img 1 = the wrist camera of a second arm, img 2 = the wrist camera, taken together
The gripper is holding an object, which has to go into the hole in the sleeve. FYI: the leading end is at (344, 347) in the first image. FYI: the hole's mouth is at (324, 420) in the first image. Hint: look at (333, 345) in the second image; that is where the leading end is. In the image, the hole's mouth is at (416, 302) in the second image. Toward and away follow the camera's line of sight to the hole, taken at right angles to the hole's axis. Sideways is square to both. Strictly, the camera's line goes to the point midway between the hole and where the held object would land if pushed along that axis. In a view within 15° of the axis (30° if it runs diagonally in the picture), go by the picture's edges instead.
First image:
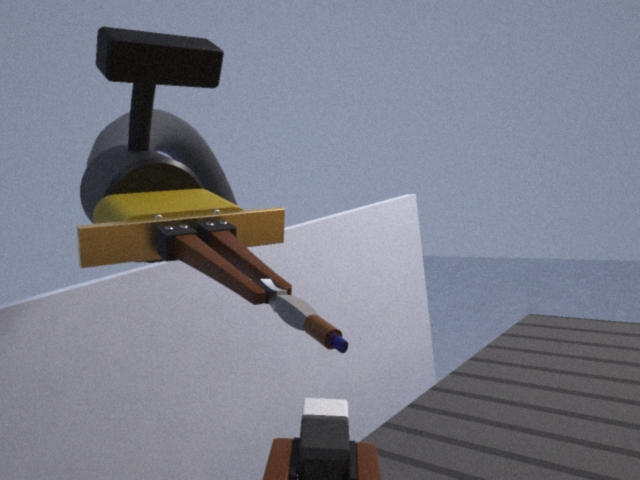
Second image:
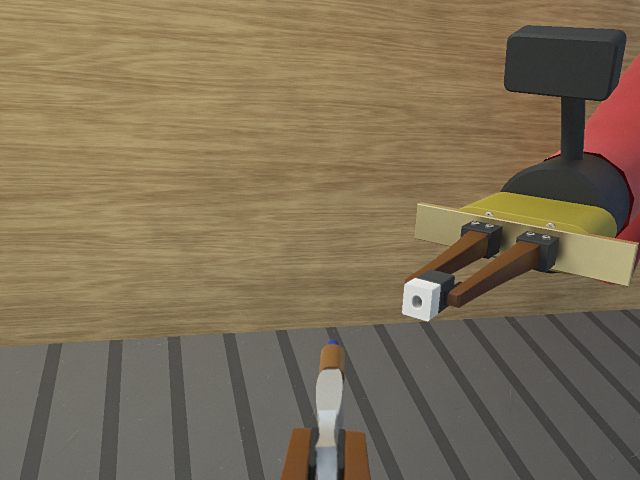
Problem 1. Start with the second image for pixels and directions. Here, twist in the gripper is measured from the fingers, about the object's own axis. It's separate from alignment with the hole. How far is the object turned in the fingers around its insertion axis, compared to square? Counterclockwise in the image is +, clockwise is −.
7°
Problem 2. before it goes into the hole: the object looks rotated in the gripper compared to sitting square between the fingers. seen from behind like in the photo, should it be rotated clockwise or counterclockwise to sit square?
clockwise
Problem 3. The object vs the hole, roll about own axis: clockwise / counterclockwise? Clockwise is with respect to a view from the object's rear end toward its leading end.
Counterclockwise
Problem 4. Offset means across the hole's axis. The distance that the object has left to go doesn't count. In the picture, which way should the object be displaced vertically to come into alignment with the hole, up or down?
Down
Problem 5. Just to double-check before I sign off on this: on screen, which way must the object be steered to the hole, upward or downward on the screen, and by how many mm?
Downward, 3 mm
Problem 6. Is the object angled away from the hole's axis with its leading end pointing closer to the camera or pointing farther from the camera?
Farther
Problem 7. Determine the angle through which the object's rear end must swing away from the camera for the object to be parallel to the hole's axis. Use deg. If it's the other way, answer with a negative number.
25
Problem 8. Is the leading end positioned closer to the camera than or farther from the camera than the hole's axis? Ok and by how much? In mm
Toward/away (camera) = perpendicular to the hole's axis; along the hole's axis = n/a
Farther, 6 mm
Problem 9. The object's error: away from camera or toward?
Away from the camera.
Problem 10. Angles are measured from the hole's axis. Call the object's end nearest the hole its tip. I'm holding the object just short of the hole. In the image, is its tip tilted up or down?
Up
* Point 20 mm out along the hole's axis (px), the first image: (325, 384)
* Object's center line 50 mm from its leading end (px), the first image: (277, 299)
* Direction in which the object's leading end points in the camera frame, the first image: [0.52, 0.26, -0.81]
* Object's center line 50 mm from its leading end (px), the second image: (328, 431)
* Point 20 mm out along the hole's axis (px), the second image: (392, 318)
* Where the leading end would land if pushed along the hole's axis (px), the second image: (401, 301)
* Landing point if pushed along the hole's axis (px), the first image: (348, 426)
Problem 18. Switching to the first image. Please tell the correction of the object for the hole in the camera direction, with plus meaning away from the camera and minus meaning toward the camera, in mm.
-2 mm
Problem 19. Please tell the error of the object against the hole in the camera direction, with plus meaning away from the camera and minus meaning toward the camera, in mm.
+2 mm
